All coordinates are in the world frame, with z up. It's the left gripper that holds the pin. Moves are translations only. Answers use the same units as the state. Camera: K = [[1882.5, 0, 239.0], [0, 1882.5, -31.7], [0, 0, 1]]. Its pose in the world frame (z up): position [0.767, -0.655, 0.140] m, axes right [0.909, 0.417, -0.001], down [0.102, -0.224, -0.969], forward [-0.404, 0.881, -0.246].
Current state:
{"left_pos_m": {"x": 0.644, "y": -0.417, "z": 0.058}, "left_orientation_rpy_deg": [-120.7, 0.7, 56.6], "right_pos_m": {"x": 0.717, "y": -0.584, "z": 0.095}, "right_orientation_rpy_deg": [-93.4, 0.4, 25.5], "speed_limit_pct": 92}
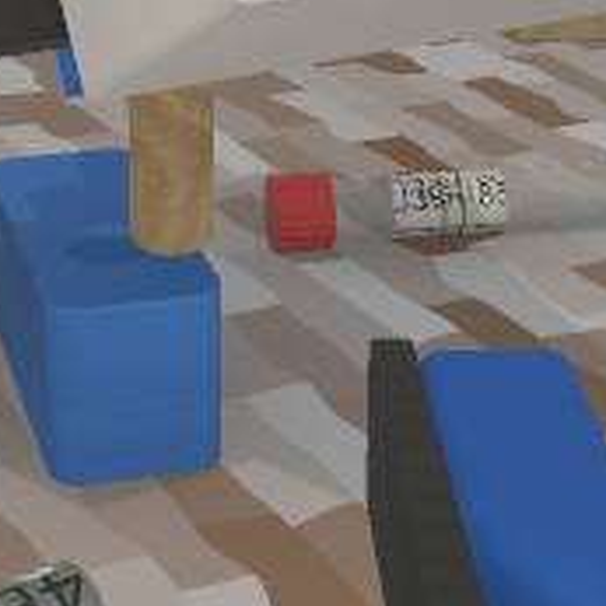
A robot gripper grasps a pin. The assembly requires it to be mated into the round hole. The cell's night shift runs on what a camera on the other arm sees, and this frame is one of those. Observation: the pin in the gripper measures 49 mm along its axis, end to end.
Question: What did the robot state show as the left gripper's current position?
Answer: {"x": 0.644, "y": -0.417, "z": 0.058}
